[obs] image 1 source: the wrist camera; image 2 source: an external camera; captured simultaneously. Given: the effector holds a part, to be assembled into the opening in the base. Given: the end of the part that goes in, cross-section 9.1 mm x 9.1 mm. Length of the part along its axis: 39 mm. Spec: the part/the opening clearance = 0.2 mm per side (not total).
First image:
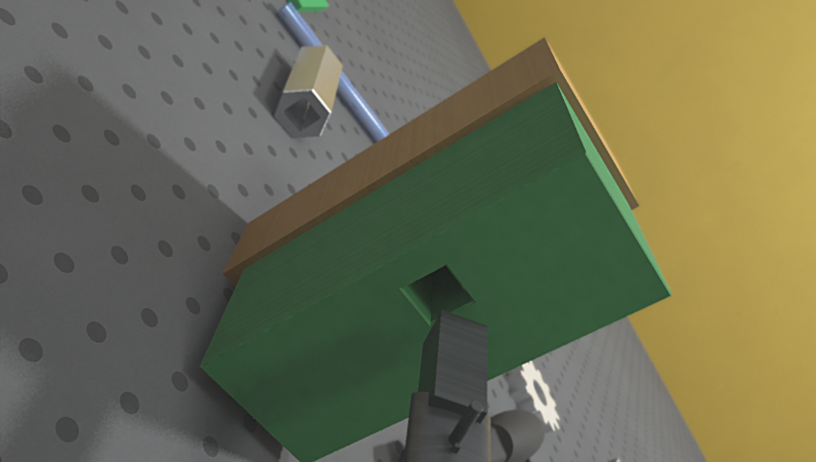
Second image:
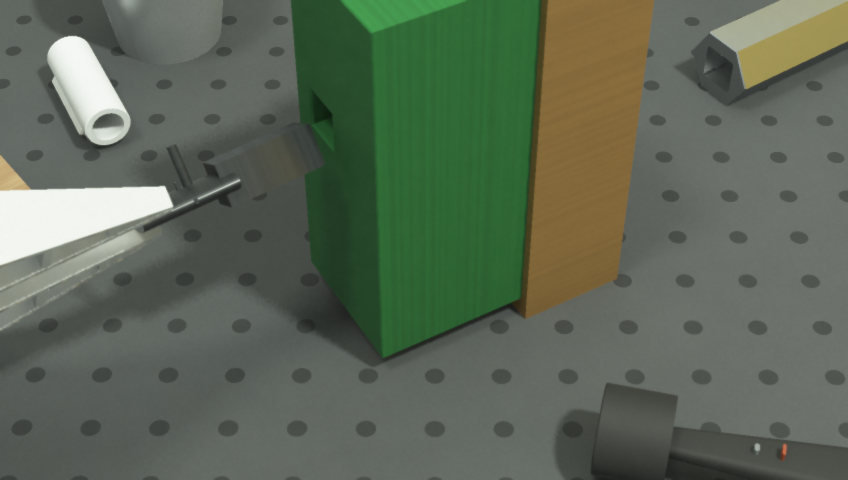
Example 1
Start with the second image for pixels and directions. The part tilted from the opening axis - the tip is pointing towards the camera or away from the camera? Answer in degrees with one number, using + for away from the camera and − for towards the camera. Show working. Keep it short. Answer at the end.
Tip at (310, 142)
30 mm back along its center line: (176, 203)
If it were straight, that would be at (173, 193)
The difference has a component of 1.0 px away from the camera
At about 1.11 px/mm, that's 1.0 / 1.11 = 0.9 mm
Its back end leans asin(0.9 / 30) = 2° that way, so its tip points towards the camera
=> -2
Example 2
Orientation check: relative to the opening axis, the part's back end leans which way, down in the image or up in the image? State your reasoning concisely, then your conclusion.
Tip at (310, 142)
30 mm back along its center line: (176, 203)
If it were straight, that would be at (173, 193)
The difference has a component of 10.7 px down in the image
At about 5.13 px/mm, that's 10.7 / 5.13 = 2.1 mm
Its back end leans asin(2.1 / 30) = 4° that way, so its tip points up in the image
=> Down
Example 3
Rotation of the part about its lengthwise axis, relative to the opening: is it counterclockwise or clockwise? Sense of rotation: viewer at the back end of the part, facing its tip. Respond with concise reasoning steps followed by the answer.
Across its tip, its midline runs from (302, 123) to (318, 162)
Matched to the opening, that would run from (307, 127) to (312, 158)
So it's rolled about 34° counterclockwise
=> Counterclockwise
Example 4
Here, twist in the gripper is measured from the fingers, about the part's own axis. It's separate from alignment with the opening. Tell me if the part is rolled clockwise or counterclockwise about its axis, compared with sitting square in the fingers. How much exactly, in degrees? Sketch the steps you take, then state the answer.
Across its tip, its midline runs from (302, 123) to (318, 162)
Square in the fingers, that would run from (300, 124) to (320, 161)
So it's rolled about 24° clockwise
=> Clockwise, 24 degrees
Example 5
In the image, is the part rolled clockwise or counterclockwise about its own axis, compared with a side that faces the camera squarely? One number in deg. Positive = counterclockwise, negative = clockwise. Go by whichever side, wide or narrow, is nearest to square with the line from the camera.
-10
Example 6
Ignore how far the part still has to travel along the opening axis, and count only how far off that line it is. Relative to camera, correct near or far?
Far
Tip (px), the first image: (454, 333)
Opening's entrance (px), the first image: (437, 295)
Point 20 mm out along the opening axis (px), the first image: (436, 366)
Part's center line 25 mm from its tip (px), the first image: (448, 441)
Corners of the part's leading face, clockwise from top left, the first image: (442, 309), (485, 325), (466, 356), (424, 341)
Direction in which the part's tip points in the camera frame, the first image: [0.09, -0.55, 0.83]
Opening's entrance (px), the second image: (321, 119)
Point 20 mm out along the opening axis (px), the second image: (233, 151)
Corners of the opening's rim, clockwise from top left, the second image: (309, 88), (331, 114), (333, 150), (312, 124)
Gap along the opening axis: 5.4 mm
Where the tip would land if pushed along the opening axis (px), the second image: (334, 134)
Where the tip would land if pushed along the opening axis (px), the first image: (454, 315)
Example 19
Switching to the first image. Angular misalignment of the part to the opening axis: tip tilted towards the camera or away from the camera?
Towards
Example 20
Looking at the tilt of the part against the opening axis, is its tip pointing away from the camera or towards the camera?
Towards
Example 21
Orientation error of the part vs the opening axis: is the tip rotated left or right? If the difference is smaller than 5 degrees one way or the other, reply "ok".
ok
